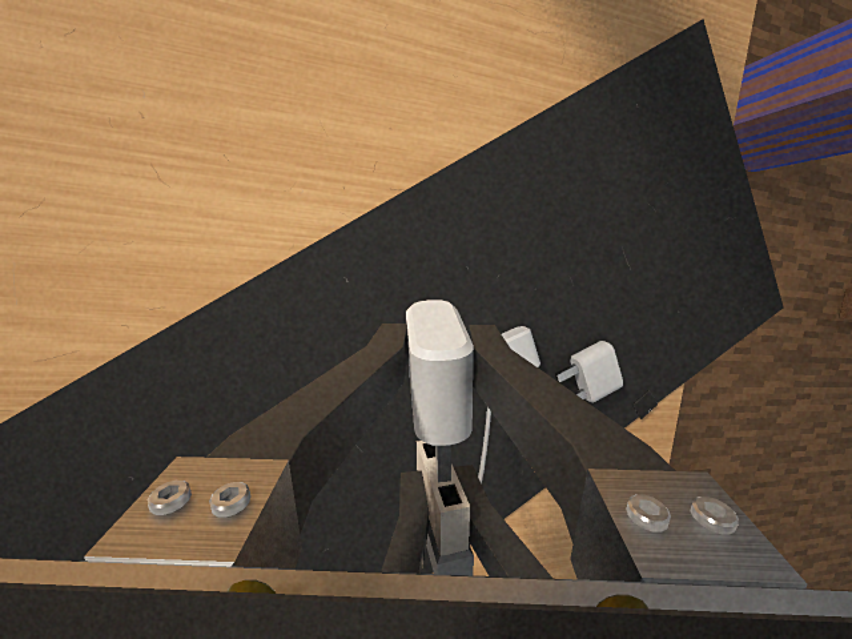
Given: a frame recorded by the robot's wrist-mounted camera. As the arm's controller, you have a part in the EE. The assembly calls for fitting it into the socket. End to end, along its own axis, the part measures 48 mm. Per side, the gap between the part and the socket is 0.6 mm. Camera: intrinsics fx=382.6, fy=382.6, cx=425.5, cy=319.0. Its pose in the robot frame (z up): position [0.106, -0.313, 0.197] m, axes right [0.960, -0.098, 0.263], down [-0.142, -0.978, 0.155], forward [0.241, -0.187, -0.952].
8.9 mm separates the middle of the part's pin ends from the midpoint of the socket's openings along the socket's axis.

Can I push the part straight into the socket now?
No. Roll the part 9° counterclockwise, as seen from its rear end. Then guide it straight in.
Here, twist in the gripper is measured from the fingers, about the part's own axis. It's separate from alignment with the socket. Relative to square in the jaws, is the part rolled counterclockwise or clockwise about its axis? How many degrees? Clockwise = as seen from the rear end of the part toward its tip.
counterclockwise, 7°
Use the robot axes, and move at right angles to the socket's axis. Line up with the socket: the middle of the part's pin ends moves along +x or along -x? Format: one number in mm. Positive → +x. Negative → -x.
0
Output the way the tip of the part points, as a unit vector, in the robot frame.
[0.00, -0.98, -0.22]
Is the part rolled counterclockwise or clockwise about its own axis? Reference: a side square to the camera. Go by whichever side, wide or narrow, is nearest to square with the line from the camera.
counterclockwise
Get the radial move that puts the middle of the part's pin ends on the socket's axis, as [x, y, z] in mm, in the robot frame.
[0.5, 0.0, -0.1]
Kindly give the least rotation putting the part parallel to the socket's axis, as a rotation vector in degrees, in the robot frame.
[-1, 0, -2]
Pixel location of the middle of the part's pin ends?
(439, 450)
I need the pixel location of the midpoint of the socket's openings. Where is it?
(440, 470)
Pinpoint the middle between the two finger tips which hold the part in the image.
(438, 341)
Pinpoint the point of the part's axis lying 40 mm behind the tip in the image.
(436, 345)
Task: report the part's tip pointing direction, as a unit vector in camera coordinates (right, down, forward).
[0.03, 0.92, 0.39]
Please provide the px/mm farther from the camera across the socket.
2.1
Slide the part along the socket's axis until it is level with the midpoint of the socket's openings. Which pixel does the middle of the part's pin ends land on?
(439, 471)
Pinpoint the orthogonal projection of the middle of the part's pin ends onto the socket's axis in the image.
(440, 450)
